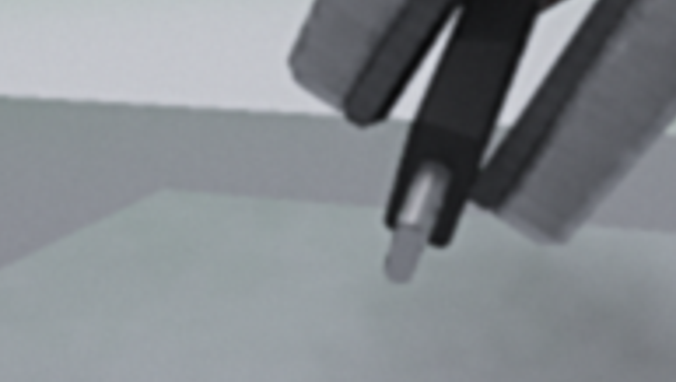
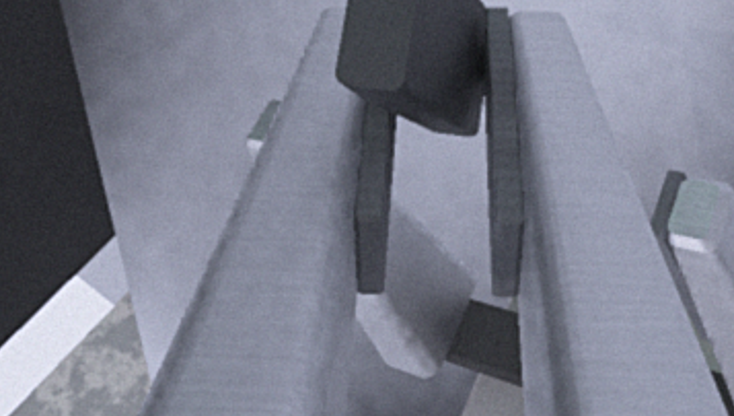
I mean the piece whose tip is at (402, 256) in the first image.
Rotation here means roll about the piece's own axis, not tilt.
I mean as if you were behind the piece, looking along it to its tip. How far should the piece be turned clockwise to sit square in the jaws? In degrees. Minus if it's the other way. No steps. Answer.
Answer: -7.1
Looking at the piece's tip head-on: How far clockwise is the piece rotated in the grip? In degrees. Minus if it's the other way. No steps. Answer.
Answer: -7.1
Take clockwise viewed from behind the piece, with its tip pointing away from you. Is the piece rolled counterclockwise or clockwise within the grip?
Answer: clockwise
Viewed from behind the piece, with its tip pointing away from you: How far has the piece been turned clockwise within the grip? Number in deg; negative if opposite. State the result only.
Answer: 7.1
